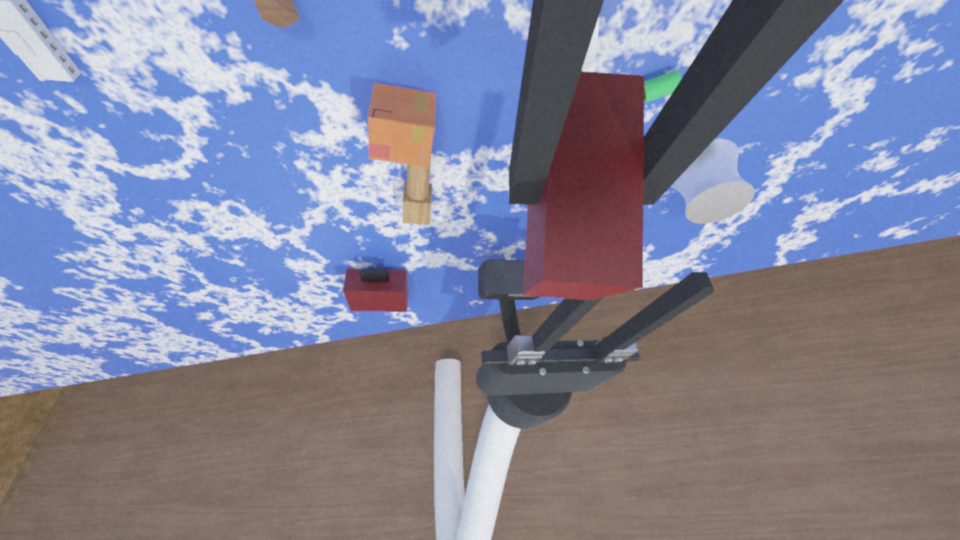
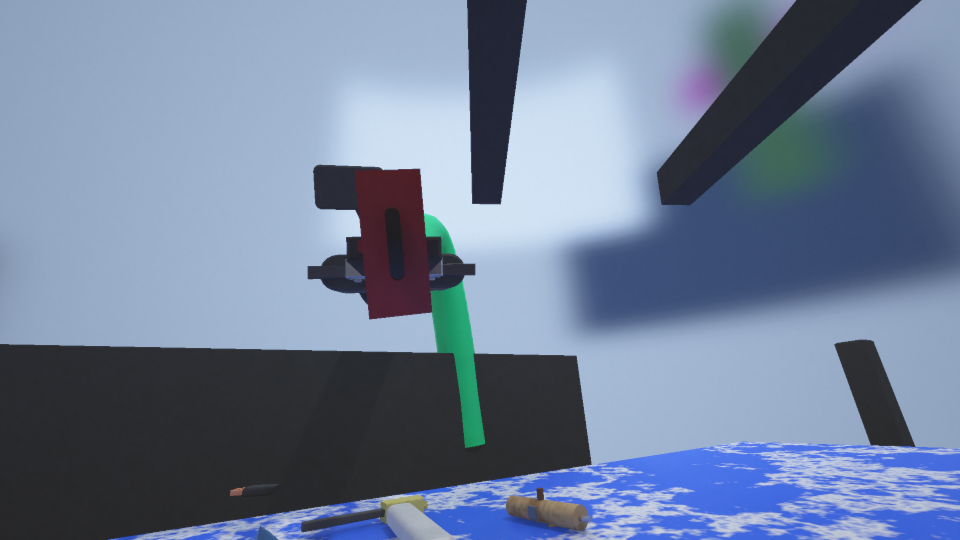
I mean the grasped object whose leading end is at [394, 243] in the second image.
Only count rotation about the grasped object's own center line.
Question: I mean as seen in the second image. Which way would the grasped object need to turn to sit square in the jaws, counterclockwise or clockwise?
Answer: Clockwise
